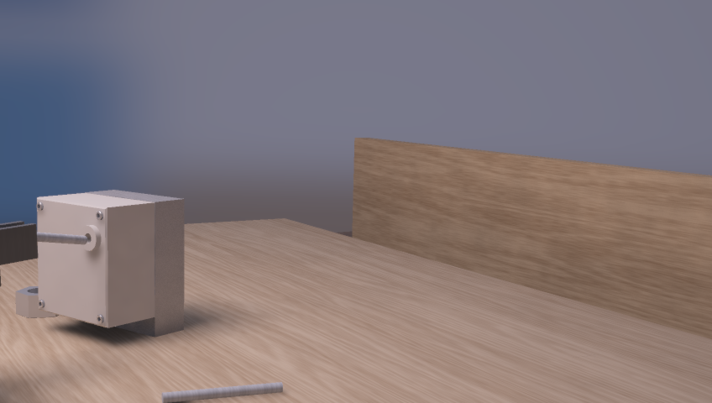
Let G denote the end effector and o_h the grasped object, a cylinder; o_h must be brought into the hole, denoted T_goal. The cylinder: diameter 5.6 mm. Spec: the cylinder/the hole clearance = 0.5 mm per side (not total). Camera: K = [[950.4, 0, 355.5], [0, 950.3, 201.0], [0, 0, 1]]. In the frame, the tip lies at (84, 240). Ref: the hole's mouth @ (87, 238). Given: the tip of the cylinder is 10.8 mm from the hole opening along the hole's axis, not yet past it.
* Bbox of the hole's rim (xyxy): [84, 233, 91, 243]
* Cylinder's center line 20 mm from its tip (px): (62, 238)
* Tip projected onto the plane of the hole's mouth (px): (97, 238)
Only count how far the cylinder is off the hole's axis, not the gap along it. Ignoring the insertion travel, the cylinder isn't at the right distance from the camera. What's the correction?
Move it farther from the camera.
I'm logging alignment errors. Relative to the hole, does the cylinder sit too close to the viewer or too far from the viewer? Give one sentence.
It sits too close to the viewer.
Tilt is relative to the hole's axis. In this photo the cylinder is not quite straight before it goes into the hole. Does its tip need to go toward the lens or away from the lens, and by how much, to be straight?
Toward the lens, 13°
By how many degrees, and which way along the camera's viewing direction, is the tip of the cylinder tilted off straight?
13° away from the camera
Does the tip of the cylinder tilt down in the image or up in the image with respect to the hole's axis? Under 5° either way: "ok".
Down
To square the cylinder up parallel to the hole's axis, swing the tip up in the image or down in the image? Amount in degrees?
8° up
